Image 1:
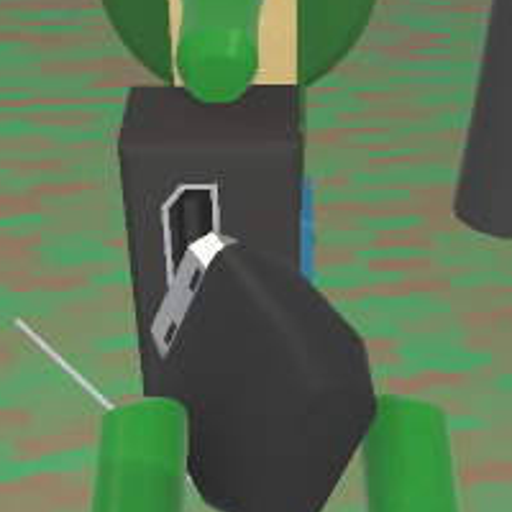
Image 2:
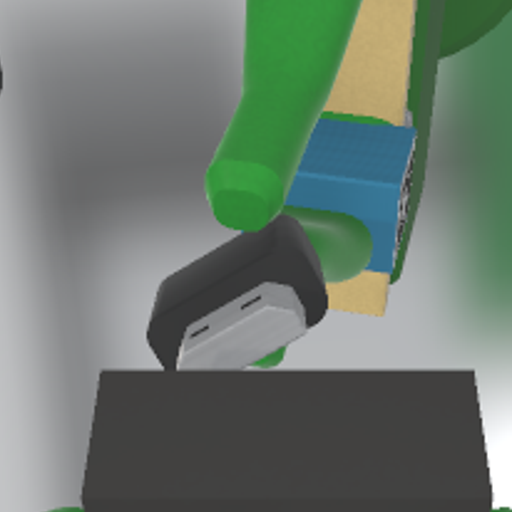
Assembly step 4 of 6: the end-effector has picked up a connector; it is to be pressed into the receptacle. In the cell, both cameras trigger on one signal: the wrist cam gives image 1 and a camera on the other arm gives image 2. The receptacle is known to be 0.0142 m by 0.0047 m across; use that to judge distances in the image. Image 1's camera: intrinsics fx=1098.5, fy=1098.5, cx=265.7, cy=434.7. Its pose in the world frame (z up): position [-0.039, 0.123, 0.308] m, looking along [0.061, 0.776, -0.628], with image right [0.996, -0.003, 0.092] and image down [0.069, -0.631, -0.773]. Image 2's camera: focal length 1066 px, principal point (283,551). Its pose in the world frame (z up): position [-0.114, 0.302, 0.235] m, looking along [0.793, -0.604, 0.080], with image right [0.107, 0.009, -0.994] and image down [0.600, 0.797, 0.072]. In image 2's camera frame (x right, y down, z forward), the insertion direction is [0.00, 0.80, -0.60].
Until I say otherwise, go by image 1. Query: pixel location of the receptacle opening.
(192,248)
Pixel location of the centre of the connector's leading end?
(187,292)
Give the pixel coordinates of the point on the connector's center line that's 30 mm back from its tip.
(310,460)
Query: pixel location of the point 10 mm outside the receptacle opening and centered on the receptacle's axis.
(187,297)
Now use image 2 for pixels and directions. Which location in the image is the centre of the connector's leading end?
(235,349)
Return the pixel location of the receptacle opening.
(238,418)
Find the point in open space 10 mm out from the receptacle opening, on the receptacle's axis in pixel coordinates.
(240,347)
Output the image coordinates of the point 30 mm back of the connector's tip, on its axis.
(238,269)
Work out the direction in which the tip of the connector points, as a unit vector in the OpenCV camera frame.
[0.03, 0.50, -0.87]
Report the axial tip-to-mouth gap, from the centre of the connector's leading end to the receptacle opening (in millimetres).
9.7 mm
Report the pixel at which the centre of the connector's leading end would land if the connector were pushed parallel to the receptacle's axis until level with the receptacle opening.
(232,418)
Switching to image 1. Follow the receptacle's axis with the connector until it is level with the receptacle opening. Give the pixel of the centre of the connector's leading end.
(191,244)
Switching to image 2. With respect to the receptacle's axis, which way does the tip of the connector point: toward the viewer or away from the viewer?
toward
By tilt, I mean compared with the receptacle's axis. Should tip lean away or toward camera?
away
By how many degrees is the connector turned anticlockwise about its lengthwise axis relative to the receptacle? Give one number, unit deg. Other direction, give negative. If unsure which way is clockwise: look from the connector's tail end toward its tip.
-29
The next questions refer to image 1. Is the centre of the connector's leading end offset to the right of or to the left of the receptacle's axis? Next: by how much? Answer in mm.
left, 0.1 mm
